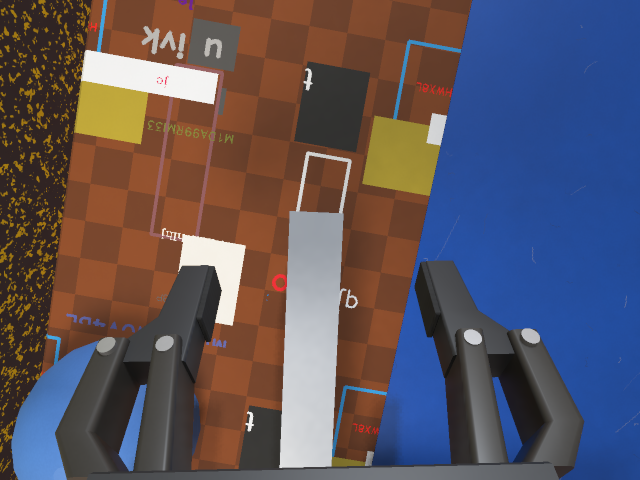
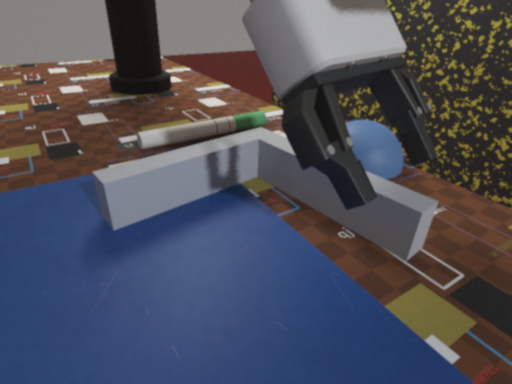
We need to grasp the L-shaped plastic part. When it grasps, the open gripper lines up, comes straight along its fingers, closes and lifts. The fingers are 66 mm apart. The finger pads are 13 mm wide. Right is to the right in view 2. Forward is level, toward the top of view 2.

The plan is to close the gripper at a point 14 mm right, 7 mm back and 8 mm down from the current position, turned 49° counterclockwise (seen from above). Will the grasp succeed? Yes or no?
No
